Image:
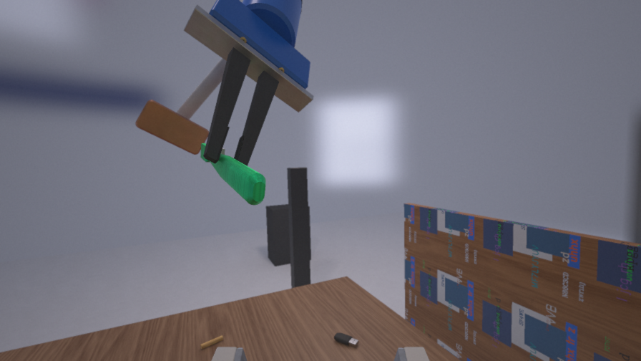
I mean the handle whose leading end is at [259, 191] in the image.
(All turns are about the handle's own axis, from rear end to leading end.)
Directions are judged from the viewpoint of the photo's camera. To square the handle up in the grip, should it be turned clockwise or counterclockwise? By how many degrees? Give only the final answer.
clockwise, 24 degrees
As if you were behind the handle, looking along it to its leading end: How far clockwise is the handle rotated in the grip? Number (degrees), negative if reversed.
24
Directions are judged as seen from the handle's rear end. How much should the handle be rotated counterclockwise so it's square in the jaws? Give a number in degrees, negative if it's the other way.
24
